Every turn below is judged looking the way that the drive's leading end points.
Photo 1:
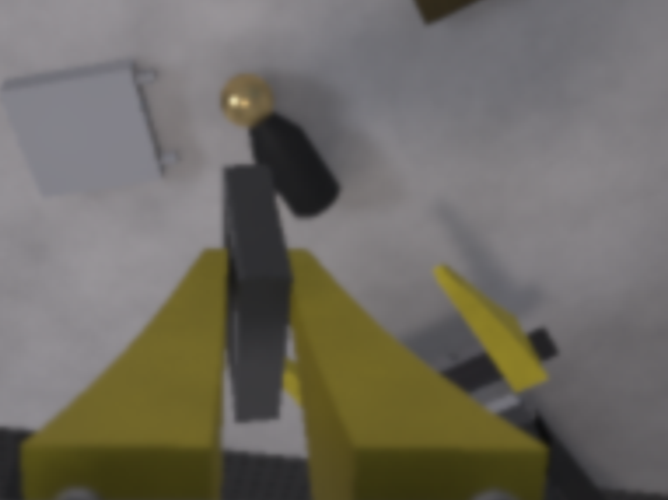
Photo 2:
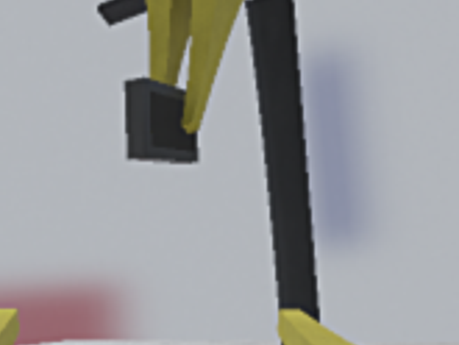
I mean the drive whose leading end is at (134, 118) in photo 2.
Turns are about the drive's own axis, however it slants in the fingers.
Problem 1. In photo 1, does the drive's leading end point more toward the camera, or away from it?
Away

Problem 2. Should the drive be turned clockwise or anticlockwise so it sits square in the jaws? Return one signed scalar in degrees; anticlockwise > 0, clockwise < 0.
-6

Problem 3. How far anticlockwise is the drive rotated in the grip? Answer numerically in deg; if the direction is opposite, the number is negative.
6

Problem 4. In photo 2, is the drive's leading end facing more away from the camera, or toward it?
Toward
